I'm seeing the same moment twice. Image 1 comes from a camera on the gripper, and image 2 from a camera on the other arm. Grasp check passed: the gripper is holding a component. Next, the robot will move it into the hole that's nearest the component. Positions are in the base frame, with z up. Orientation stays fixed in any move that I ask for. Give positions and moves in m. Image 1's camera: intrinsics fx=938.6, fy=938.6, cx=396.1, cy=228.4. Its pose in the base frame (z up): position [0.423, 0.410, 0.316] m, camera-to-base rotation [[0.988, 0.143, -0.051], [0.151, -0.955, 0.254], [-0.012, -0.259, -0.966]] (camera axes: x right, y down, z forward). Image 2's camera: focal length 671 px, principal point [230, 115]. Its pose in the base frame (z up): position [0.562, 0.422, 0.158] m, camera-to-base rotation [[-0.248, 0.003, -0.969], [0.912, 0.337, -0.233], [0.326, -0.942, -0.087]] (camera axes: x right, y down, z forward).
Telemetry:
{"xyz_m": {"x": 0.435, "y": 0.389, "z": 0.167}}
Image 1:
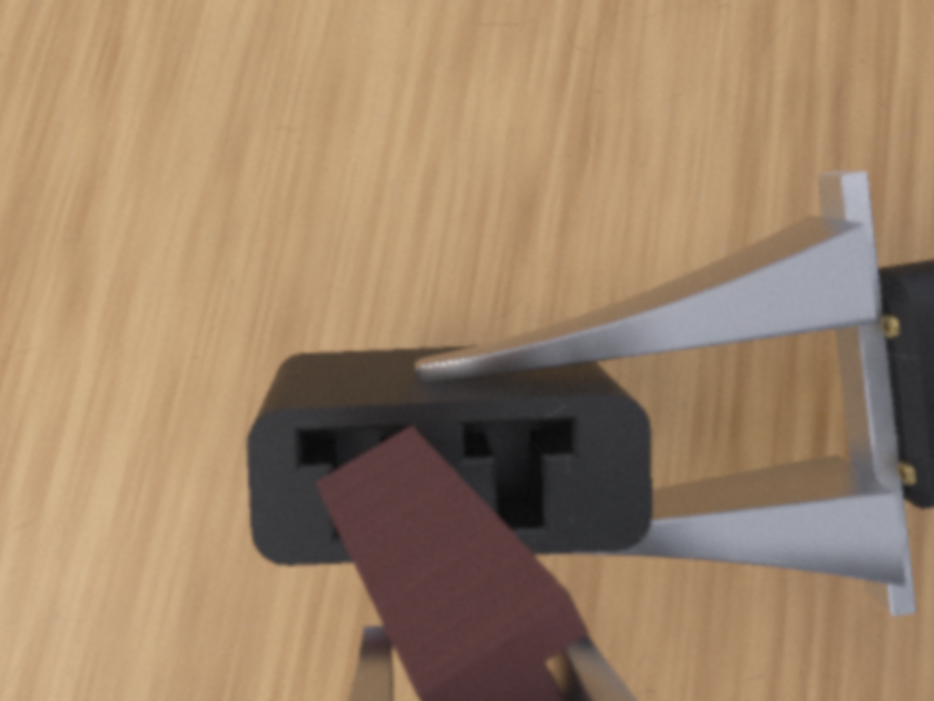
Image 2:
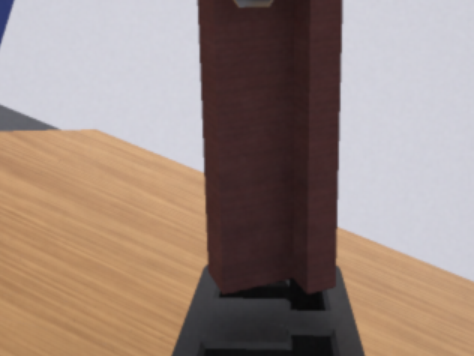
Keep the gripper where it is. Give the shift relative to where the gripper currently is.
{"x": 0.000, "y": 0.000, "z": 0.000}

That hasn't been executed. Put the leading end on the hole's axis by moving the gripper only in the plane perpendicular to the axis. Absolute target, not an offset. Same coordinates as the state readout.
{"x": 0.428, "y": 0.389, "z": 0.168}
